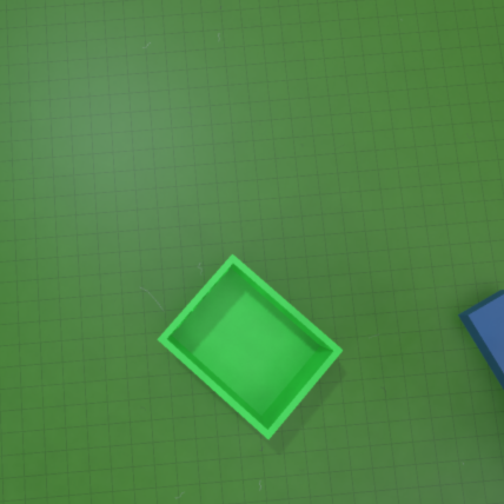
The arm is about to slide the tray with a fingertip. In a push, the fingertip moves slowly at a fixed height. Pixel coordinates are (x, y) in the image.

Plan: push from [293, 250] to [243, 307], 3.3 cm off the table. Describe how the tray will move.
It slides, and turns counterclockwise by about 20° (seen from above).
